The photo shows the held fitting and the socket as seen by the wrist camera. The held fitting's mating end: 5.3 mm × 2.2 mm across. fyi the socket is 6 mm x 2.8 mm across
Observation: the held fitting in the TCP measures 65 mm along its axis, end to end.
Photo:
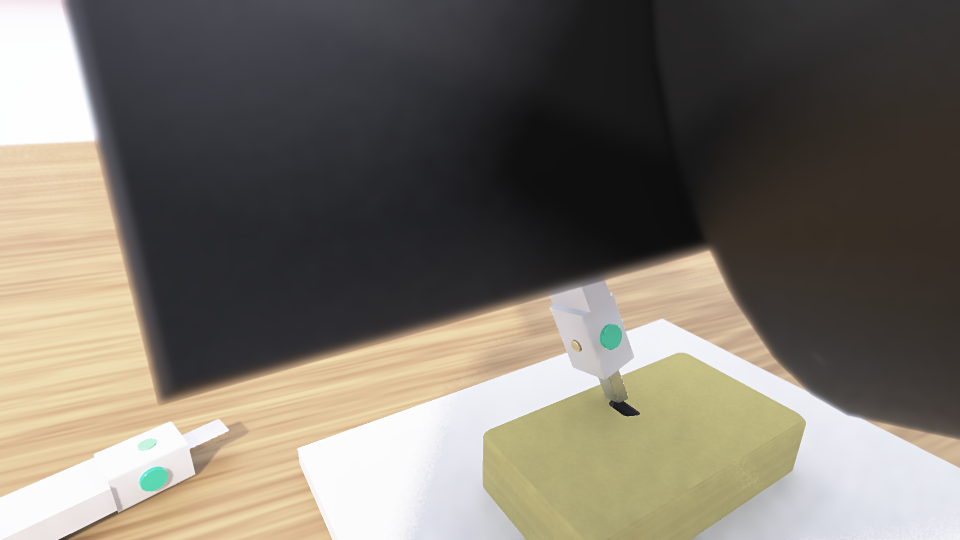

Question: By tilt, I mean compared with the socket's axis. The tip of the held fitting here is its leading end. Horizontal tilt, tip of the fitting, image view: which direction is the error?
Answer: Right
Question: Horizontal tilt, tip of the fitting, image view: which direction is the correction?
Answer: Left
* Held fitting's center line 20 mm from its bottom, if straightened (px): (627, 303)
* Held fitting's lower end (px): (615, 397)
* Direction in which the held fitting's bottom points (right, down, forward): [0.37, 0.88, 0.29]
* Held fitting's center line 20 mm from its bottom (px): (583, 307)
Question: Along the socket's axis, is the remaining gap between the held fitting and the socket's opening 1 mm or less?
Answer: Yes
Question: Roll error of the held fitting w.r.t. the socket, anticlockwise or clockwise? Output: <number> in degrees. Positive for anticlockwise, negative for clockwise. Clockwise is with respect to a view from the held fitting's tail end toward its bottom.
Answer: 0.0
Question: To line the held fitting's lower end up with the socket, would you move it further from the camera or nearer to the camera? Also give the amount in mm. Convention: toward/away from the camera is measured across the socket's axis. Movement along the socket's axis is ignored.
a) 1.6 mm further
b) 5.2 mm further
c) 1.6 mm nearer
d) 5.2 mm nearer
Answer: c
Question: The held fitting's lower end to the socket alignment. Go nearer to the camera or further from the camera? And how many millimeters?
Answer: Nearer, 1.6 mm
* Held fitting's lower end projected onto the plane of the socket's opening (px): (615, 401)
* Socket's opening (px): (622, 407)
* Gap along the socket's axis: 0.8 mm
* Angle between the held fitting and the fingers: 86.1 degrees
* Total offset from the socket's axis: 2.2 mm
